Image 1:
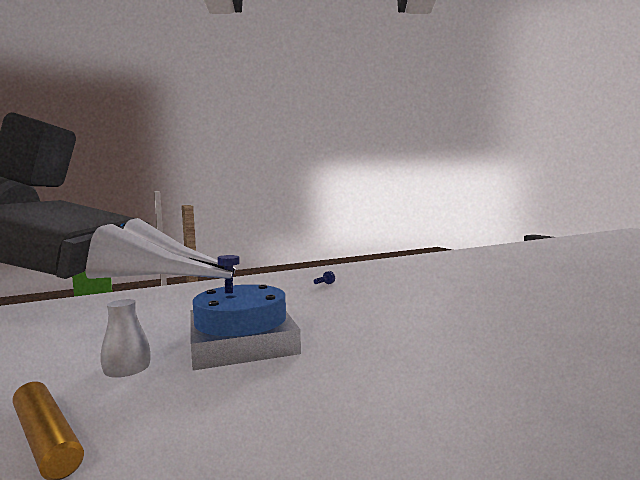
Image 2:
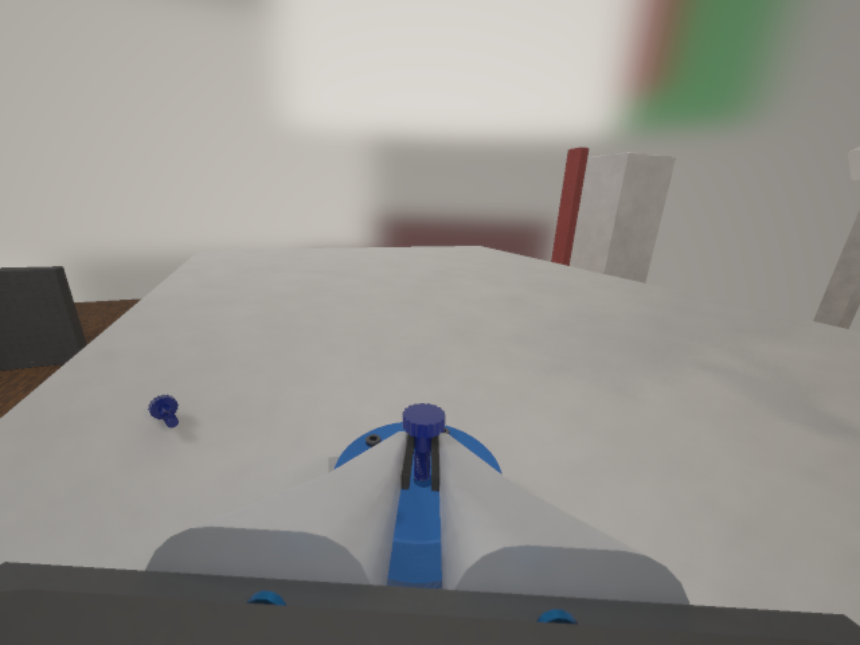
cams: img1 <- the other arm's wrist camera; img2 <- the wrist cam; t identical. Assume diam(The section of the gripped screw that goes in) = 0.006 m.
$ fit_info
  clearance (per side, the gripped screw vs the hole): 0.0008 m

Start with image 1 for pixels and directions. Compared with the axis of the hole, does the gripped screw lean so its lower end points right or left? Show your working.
Lower end at (228, 292)
20 mm back along its center line: (228, 264)
If it were straight, that would be at (227, 264)
The difference has a component of 1.2 px right
At about 1.51 px/mm, that's 1.2 / 1.51 = 0.8 mm
Its back end leans asin(0.8 / 20) = 2° that way, so its lower end points left
So: left

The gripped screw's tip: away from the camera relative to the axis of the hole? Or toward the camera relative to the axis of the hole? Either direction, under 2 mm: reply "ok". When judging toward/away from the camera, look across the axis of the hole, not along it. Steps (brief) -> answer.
Image 1: lower end at (228, 292), hole at (230, 296)
Image 2: lower end at (421, 476), hole at (423, 479)
Let g be the gap along the axis, d the offset away from image 1's camera, and s the offset to the right in image 1
s ≈ -1.2 mm
In image 1 it looks 3.0 mm out along the axis: 0.96 g + 0.27 d = 3.0
In image 2 it looks -0.8 mm across the axis (right is positive): -0.98 d - 0.18 s = -0.8
Solving: g = 2.8 mm, d = 1.0 mm
So: ok

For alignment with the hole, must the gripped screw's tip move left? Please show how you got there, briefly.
Lower end at (228, 292), hole at (230, 296)
Gap along the axis ≈ 2.8 mm
Pushed straight in, it lands at (229, 296)
Its miss has a component of 1.8 px left
Scale that way ≈ 1.49 px/mm
Offset = 1.8 / 1.49 = 1.2 mm
So: no
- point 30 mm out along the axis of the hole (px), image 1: (228, 253)
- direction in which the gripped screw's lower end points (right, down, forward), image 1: [-0.02, 0.99, 0.14]
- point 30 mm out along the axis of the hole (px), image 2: (426, 407)
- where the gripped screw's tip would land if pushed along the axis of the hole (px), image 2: (421, 482)
